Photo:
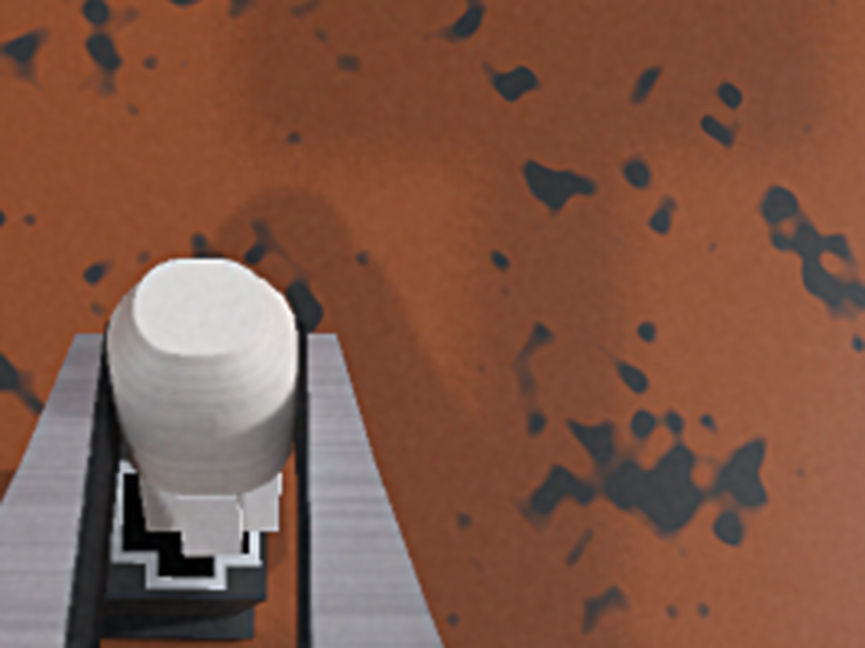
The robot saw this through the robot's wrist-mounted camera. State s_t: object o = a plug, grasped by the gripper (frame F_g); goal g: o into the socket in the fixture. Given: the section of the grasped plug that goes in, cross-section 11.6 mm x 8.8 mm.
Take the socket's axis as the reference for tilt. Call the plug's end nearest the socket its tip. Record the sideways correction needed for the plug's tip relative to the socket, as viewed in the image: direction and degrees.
Left, 13°

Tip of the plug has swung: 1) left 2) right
2

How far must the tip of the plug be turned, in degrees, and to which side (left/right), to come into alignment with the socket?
13 degrees, left

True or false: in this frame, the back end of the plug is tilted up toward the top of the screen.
True

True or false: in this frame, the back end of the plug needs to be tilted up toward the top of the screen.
False
